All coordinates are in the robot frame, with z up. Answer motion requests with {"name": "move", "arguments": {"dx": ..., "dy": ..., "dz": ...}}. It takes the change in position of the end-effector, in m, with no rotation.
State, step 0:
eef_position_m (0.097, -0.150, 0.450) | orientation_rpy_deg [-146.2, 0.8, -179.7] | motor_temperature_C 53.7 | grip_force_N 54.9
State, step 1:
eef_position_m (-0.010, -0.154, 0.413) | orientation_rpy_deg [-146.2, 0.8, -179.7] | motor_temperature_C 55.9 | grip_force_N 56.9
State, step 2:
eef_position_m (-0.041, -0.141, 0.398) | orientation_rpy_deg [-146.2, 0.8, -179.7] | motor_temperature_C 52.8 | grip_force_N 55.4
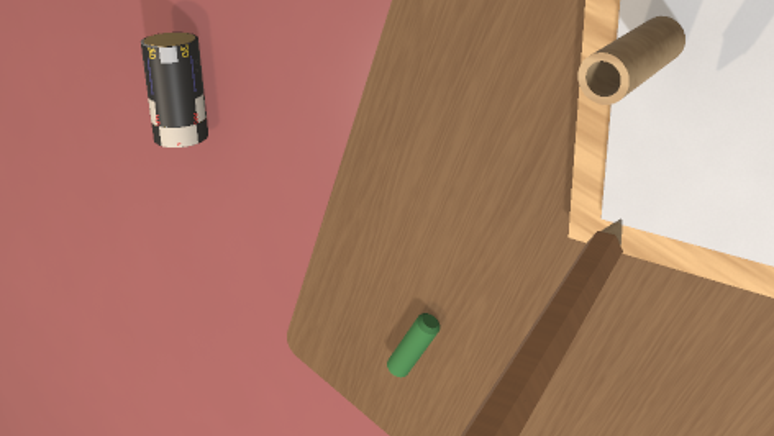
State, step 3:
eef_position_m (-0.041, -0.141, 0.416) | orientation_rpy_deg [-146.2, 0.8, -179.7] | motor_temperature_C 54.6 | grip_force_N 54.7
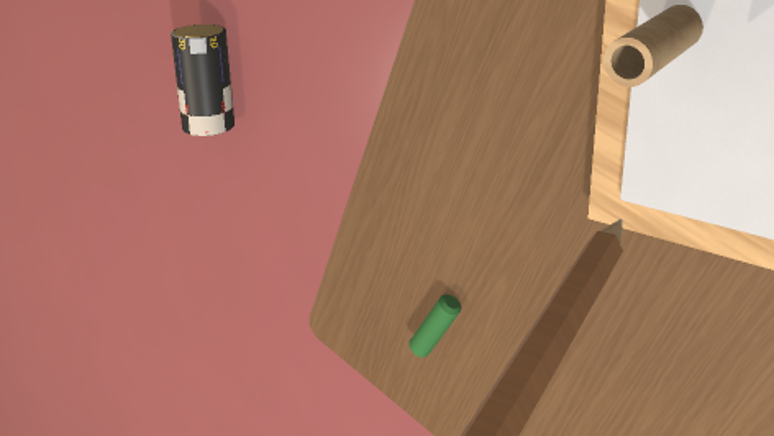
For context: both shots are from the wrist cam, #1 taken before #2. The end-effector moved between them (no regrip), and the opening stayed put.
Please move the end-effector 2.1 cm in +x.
{"name": "move", "arguments": {"dx": 0.021, "dy": 0.000, "dz": 0.000}}
